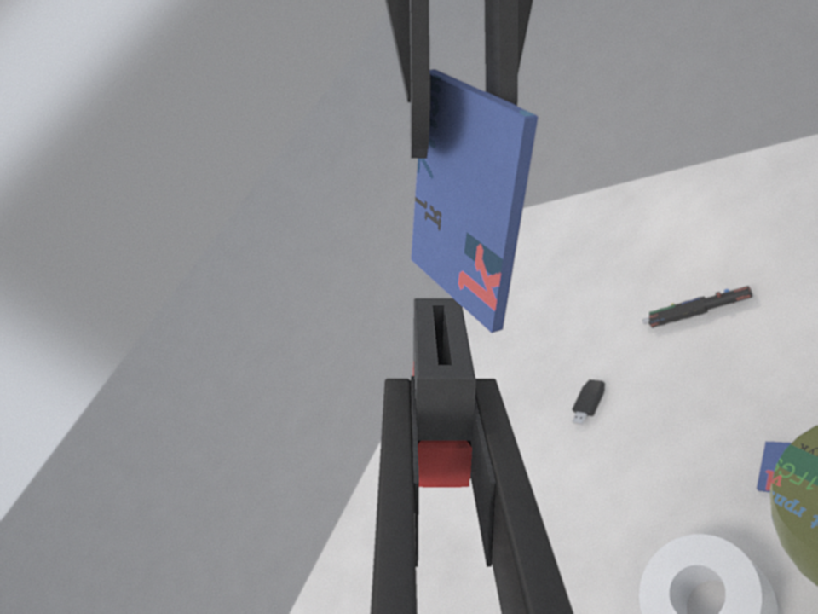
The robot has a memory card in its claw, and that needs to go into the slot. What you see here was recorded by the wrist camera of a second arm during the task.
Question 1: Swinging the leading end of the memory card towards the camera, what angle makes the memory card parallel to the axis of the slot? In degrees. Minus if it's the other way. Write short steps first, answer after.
If it were straight, the memory card would be seen about 65° from end-on
It's seen about 58° from end-on
Its back end leans 65 - 58 = 7° nearer to the camera, so its leading end points further from the camera
Final answer: +7

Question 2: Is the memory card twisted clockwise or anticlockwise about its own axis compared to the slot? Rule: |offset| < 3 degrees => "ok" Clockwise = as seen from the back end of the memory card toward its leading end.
Anticlockwise

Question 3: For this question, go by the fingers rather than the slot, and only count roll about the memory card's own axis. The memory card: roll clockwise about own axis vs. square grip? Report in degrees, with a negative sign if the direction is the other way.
-29

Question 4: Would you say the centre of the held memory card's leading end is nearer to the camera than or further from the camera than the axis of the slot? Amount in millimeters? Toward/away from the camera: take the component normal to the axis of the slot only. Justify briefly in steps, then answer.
Leading end at (453, 293), slot at (441, 332)
Gap along the axis ≈ 17.6 mm
Pushed straight in, it lands at (449, 385)
Its miss has a component of 51.5 px nearer to the camera
Scale that way ≈ 2.79 px/mm
Offset = 51.5 / 2.79 = 18.5 mm
Final answer: 18.5 mm nearer

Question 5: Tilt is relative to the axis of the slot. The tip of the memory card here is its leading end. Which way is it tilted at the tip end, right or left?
left

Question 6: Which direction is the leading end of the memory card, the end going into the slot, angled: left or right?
left
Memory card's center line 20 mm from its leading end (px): (466, 175)
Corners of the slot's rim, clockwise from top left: (432, 305), (444, 305), (452, 365), (438, 365)
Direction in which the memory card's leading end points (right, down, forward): [-0.05, 0.84, 0.54]
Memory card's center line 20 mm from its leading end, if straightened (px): (458, 169)
